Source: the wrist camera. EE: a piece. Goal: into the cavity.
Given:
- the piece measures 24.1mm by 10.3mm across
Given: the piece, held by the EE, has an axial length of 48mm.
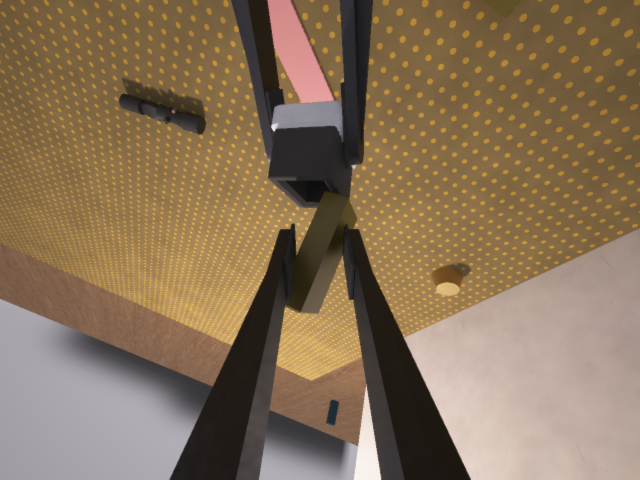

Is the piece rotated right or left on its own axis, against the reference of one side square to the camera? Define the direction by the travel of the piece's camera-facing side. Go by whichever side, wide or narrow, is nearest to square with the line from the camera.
left

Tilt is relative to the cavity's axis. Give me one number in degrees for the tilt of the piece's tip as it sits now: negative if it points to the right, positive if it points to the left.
-17°

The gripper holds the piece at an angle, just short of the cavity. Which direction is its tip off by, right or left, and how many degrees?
Right, 17 degrees

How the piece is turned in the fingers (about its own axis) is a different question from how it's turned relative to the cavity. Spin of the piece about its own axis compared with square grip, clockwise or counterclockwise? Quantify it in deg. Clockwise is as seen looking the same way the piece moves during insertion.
counterclockwise, 16°

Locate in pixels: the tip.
[343, 204]

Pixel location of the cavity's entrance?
[312, 195]

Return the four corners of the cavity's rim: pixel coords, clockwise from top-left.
[281, 182], [321, 182], [338, 206], [305, 205]

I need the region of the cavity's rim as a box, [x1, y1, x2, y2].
[281, 182, 338, 206]

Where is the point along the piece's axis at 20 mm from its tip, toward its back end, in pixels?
[324, 247]

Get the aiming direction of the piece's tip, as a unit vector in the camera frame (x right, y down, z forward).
[0.39, -0.91, 0.15]

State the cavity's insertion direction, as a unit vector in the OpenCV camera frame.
[0.11, -0.98, 0.18]

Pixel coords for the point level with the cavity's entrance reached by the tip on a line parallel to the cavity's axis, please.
[343, 198]
